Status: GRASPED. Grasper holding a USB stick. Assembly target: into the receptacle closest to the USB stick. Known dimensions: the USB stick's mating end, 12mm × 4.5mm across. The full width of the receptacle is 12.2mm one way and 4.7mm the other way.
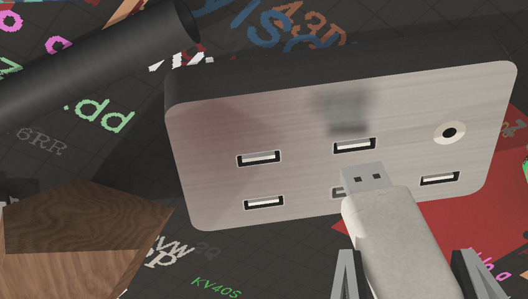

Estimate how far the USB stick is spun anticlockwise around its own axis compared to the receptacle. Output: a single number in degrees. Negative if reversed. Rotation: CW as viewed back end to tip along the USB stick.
-2
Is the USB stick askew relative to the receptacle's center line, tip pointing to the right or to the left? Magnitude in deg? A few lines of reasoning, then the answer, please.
Tip at (360, 169)
30 mm back along its center line: (398, 252)
If it were straight, that would be at (387, 259)
The difference has a component of 12.0 px to the right
At about 4.11 px/mm, that's 12.0 / 4.11 = 2.9 mm
Its back end leans asin(2.9 / 30) = 6° that way, so its tip points to the left
Answer: 6 deg left
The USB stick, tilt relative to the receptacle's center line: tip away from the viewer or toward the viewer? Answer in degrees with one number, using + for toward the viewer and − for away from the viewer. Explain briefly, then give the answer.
If it were straight, the USB stick would be seen about 50° from end-on
It's seen about 48° from end-on
Its back end leans 50 - 48 = 2° toward the viewer, so its tip points away from the viewer
Answer: -2
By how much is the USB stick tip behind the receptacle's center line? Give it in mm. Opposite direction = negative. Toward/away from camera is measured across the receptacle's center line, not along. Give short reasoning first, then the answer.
Tip at (360, 169), receptacle at (354, 145)
Gap along the axis ≈ 7.8 mm
Pushed straight in, it lands at (354, 149)
Its miss has a component of 3.6 px away from the viewer
Scale that way ≈ 2.3 px/mm
Offset = 3.6 / 2.3 = 1.6 mm
Answer: 1.6
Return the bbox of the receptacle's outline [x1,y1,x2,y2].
[333, 137, 376, 154]
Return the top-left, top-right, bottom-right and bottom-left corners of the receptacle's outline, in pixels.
(333, 142), (376, 137), (375, 148), (333, 154)
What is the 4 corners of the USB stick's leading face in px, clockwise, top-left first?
(339, 167), (381, 160), (379, 171), (339, 178)
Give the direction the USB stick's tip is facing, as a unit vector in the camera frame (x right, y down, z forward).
[-0.20, -0.65, 0.73]
